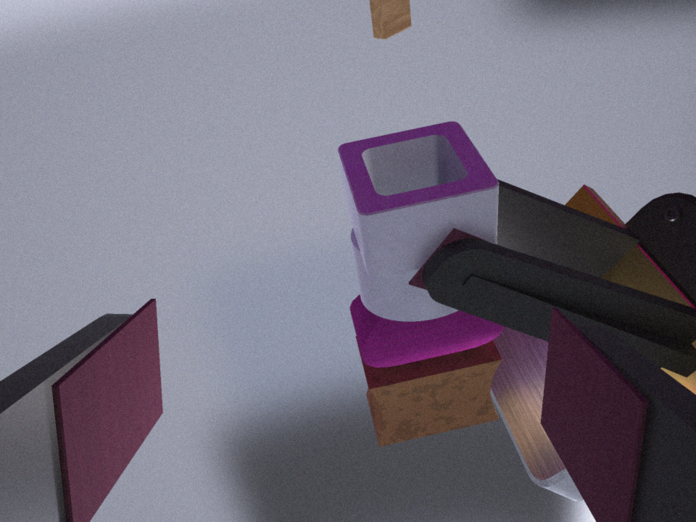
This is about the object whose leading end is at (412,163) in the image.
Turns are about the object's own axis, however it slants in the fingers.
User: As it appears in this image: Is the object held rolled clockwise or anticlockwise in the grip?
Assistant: Clockwise
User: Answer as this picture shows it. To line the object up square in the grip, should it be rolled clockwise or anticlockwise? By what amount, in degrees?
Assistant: Anticlockwise, 4 deg
